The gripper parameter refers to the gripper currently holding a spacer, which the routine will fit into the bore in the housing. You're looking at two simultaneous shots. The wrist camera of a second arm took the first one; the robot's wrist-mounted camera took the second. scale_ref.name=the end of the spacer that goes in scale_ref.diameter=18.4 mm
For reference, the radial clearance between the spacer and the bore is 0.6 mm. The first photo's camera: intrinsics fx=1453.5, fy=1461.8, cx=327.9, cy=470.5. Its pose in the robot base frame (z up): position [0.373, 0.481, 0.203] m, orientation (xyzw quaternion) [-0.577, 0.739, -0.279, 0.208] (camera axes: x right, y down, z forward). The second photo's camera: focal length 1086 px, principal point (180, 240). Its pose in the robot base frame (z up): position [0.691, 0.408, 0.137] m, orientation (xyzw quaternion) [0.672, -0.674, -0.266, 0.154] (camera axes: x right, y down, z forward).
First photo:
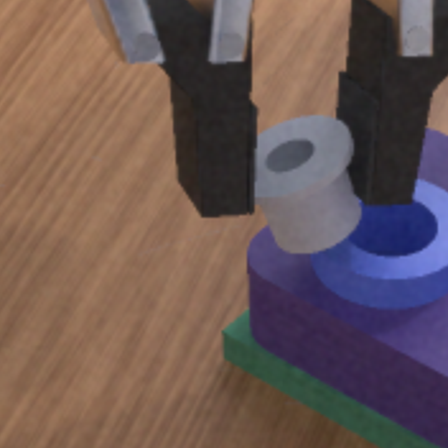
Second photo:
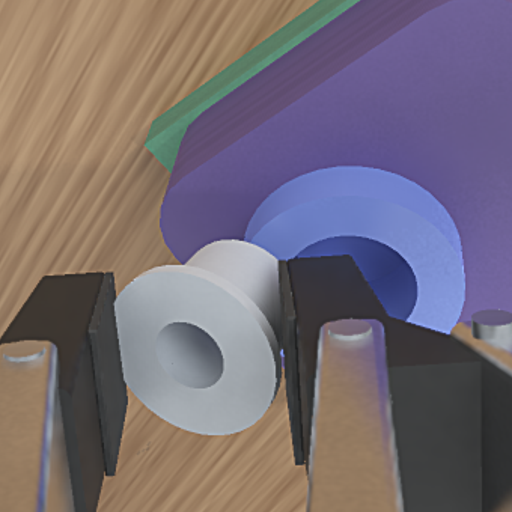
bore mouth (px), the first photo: (390, 225)
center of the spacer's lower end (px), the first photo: (317, 223)
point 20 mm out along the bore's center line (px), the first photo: (395, 144)
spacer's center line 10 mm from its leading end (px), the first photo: (301, 183)
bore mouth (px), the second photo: (349, 291)
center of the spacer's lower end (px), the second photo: (241, 297)
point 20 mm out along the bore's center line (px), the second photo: (345, 383)
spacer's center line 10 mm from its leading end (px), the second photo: (211, 330)
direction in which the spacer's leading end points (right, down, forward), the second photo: [0.45, -0.41, 0.79]
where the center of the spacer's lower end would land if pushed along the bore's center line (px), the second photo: (244, 284)
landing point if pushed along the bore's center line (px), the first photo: (317, 235)
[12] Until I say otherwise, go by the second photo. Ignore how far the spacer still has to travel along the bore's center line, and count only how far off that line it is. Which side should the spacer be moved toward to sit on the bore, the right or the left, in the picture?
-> right
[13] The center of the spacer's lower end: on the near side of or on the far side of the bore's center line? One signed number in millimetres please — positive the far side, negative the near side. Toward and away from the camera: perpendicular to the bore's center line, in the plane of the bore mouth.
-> +0.9
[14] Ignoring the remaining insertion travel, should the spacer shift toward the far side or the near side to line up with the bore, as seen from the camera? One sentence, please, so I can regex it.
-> It should shift toward the near side.
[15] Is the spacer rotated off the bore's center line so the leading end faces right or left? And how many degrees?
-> 18.6° right
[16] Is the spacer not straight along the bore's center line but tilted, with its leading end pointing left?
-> no
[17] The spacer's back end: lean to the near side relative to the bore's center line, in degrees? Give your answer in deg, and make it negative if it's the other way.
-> +6.3
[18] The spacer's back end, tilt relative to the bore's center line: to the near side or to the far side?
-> near side
